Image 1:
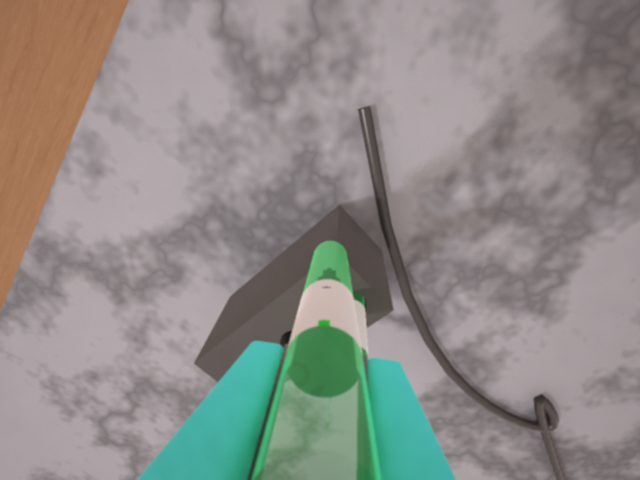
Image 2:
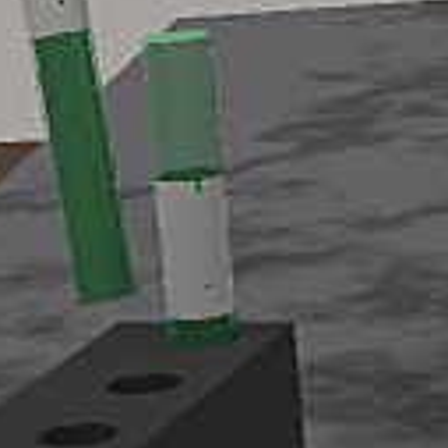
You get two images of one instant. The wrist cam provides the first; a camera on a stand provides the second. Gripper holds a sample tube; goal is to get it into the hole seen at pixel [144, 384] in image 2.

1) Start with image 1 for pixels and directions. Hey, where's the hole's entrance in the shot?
(295, 343)
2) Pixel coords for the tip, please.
(330, 256)
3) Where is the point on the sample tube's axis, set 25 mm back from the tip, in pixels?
(329, 273)
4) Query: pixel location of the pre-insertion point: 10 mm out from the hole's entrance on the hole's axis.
(292, 358)
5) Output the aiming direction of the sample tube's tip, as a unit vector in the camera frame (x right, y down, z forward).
[0.04, -0.17, 0.98]
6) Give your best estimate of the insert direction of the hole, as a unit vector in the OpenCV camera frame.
[0.07, -0.41, 0.91]
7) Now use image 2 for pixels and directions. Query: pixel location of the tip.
(107, 301)
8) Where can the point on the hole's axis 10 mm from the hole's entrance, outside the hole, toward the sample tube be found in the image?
(138, 331)
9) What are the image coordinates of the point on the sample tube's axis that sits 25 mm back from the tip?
(85, 176)
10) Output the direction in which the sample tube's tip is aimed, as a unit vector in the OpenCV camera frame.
[0.18, 0.98, -0.05]
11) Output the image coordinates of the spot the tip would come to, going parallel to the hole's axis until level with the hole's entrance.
(109, 323)
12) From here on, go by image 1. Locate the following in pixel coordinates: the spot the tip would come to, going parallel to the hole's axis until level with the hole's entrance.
(330, 251)
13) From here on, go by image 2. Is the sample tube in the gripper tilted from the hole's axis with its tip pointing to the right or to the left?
right
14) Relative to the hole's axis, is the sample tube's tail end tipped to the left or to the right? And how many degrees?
4 deg left
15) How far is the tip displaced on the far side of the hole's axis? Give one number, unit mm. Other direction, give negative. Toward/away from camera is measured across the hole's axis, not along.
49.2
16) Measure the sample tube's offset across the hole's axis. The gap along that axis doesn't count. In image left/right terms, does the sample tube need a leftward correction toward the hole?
No
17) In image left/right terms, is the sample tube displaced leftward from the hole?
Yes
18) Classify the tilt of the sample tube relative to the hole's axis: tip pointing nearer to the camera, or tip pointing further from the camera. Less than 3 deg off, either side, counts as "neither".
nearer
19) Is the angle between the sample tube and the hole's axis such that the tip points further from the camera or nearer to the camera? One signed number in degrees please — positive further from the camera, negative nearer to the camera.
-14
